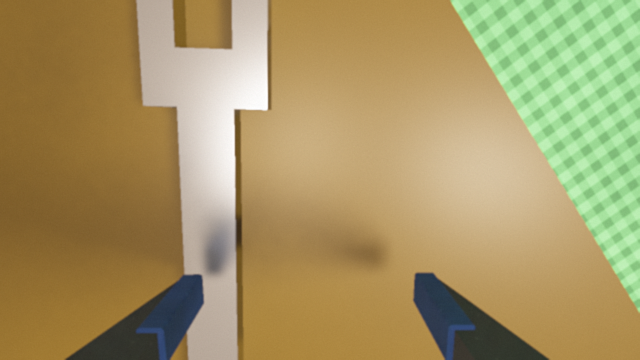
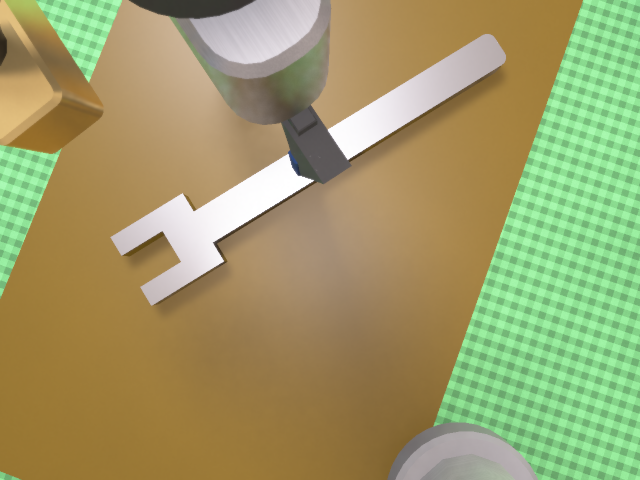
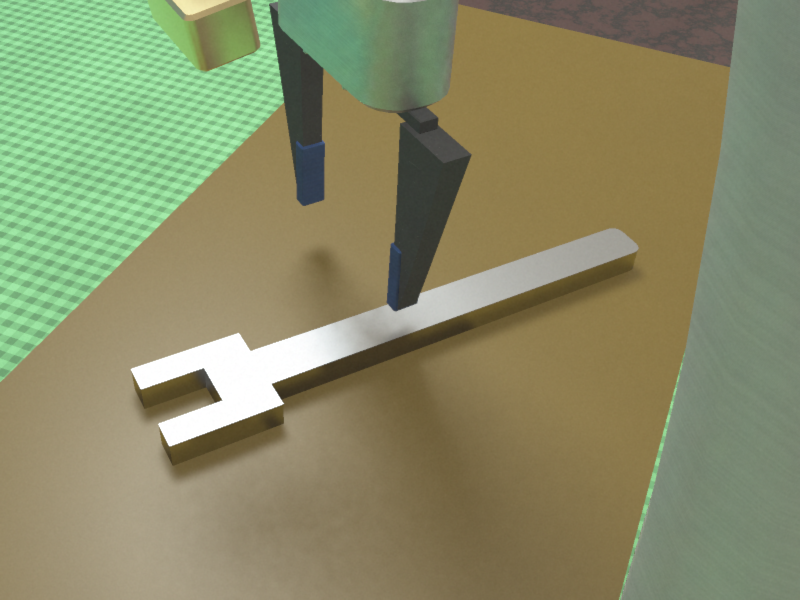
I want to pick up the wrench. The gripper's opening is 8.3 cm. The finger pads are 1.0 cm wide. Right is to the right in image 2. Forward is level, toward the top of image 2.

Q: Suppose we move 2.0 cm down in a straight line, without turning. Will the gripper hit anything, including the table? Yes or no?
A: Yes
